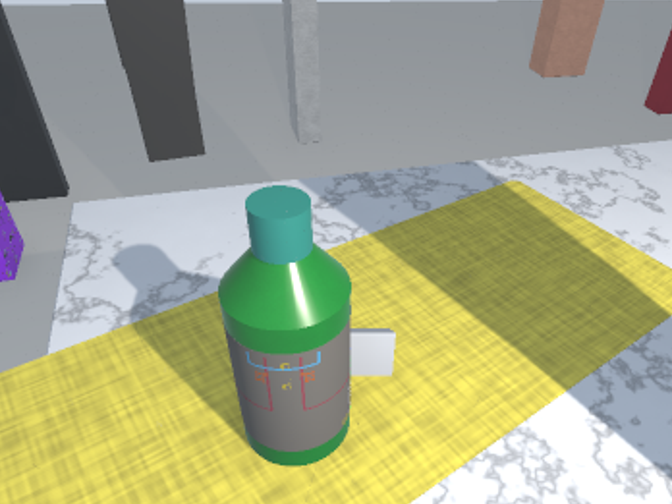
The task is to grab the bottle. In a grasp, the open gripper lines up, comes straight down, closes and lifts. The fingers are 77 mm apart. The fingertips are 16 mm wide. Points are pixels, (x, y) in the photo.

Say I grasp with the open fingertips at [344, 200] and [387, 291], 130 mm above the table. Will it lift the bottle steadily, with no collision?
No
